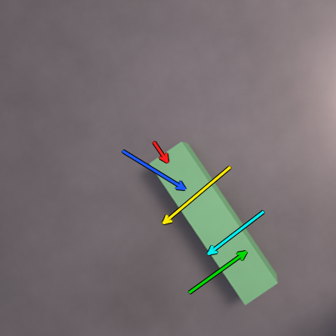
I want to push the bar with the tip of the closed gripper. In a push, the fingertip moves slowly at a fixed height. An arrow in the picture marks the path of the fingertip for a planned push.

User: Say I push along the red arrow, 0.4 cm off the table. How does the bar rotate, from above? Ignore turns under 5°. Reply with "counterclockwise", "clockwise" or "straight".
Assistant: straight
